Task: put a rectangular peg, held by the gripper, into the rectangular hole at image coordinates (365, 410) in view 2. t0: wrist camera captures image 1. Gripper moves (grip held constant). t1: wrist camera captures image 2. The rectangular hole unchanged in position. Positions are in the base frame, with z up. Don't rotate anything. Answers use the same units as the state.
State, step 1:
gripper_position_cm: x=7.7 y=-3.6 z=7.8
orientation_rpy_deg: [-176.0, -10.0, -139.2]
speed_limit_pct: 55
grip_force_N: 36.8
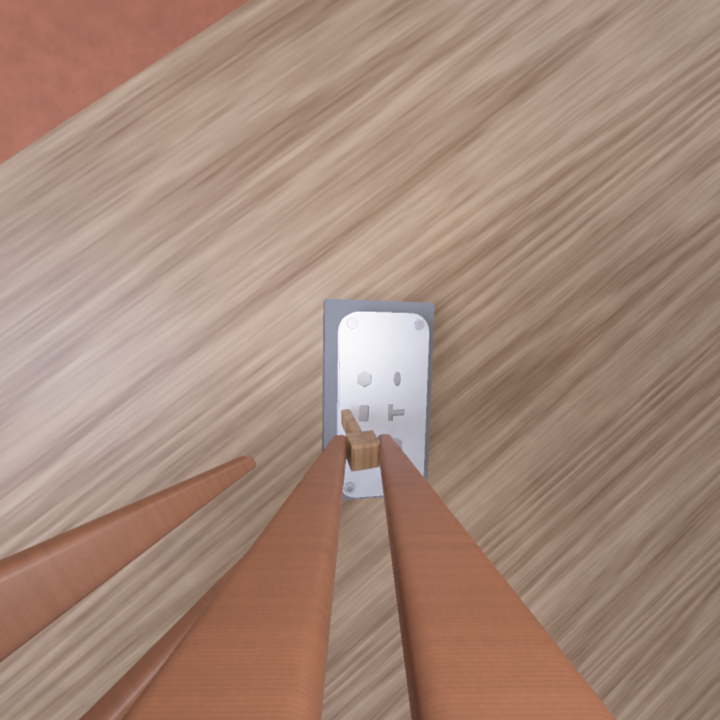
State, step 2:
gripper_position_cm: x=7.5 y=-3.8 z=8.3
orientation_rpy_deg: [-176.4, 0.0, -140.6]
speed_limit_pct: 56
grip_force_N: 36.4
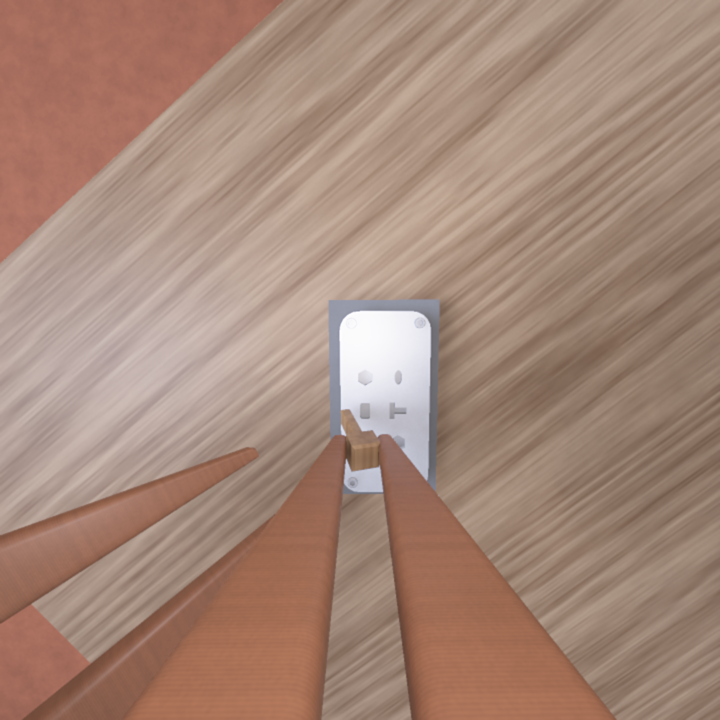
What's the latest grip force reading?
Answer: 36.4 N
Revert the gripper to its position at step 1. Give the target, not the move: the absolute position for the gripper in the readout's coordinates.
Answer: x=7.7 y=-3.6 z=7.8
